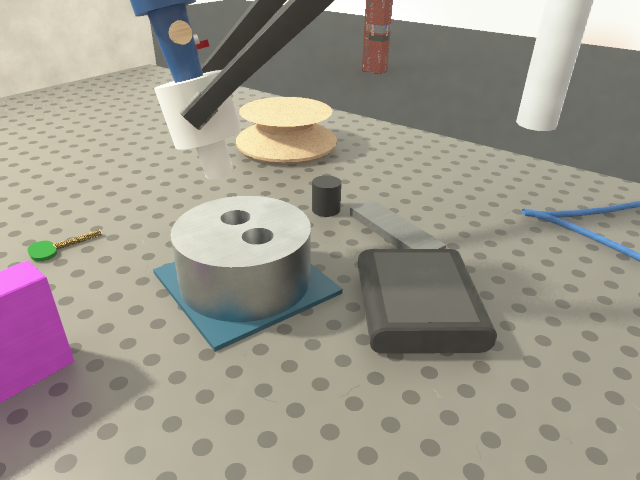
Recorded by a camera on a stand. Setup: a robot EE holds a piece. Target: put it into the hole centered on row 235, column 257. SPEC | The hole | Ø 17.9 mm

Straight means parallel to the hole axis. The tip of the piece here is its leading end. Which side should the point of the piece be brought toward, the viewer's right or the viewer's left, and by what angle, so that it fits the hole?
The viewer's left, 13°

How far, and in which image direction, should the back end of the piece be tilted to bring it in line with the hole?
13° to the right

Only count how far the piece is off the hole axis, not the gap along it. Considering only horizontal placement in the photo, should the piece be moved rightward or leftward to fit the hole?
It should be moved rightward.

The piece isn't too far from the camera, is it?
Yes, it is.

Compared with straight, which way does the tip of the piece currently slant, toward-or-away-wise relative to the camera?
Toward the camera
